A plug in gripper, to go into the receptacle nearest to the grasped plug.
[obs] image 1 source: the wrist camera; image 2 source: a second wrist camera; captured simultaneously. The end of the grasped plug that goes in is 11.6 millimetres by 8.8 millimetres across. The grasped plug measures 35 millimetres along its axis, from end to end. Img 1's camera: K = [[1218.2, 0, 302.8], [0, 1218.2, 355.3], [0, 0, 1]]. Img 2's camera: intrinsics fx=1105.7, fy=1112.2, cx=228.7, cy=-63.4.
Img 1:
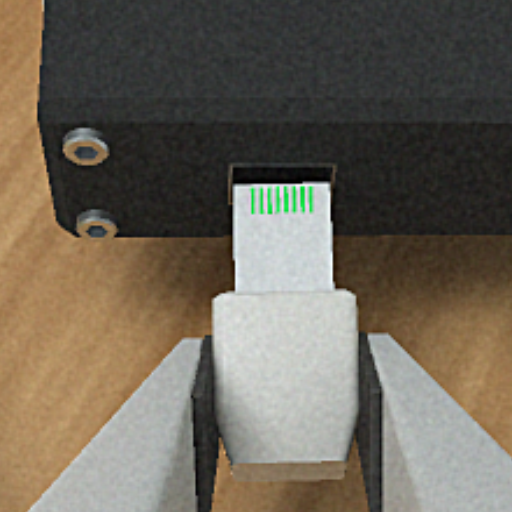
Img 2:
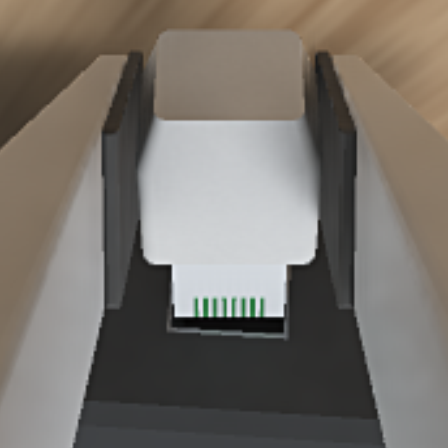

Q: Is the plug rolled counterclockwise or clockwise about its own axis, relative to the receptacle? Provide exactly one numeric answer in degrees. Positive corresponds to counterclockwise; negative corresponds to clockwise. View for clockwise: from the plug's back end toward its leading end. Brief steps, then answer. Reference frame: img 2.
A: Across its leading end, its midline runs from [175, 290] to [282, 290]
Matched to the receptacle, that would run from [176, 287] to [282, 294]
So it's rolled about 4° counterclockwise
=> 4
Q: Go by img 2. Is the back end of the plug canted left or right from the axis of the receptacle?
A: right
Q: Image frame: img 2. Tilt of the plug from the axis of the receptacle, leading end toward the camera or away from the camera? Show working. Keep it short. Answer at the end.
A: If it were straight, the plug would be seen about 19° from end-on
It's seen about 31° from end-on
Its back end leans 31 - 19 = 12° away from the camera, so its leading end points toward the camera
=> toward
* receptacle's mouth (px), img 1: [281, 184]
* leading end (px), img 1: [281, 194]
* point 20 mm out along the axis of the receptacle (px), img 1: [289, 322]
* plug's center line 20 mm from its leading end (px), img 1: [285, 349]
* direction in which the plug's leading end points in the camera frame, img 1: [-0.03, -0.96, 0.29]
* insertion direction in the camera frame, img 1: [-0.06, -0.87, 0.49]
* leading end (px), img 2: [229, 290]
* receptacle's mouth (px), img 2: [229, 297]
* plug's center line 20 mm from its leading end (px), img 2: [229, 177]
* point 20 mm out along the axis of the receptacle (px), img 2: [223, 225]
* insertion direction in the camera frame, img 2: [0.03, 0.60, 0.80]
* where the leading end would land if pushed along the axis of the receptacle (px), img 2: [229, 294]
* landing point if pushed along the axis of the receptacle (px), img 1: [281, 185]
